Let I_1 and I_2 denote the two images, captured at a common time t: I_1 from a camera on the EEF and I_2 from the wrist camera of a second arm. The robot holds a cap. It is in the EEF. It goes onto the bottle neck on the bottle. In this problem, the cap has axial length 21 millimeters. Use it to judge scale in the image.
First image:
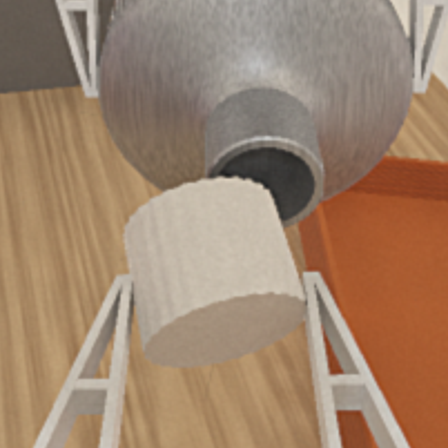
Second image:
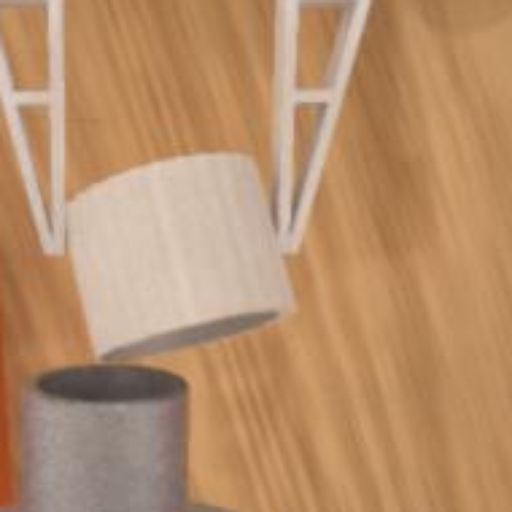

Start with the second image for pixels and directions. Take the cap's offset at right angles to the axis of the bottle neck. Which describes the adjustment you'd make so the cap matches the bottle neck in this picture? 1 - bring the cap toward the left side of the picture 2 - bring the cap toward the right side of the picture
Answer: 1
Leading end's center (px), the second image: (195, 336)
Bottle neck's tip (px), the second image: (105, 382)
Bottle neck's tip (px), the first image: (265, 187)
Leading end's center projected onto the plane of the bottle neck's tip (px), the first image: (199, 199)
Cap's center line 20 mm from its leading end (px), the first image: (226, 327)

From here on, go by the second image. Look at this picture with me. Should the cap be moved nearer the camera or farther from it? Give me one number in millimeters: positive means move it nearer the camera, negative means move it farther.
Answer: +3 mm

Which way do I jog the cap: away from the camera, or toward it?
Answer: toward
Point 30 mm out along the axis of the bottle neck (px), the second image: (103, 156)
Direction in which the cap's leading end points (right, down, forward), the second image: [0.24, 0.96, -0.15]
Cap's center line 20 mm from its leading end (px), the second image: (160, 199)

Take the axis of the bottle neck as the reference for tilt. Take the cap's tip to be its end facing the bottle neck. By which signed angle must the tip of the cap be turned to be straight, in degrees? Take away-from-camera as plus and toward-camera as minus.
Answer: +19.0°
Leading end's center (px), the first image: (199, 220)
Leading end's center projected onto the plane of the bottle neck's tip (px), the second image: (195, 377)
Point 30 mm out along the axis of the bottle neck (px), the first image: (278, 316)

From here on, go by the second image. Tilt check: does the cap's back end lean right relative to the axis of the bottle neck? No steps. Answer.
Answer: No

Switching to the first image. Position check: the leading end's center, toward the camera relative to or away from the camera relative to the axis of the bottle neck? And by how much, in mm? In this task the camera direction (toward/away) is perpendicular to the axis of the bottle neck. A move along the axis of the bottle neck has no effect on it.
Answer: Away, 2 mm

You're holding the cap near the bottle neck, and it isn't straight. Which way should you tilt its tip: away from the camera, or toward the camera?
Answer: away

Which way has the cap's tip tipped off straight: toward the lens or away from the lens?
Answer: Toward the lens, by 20.1°.
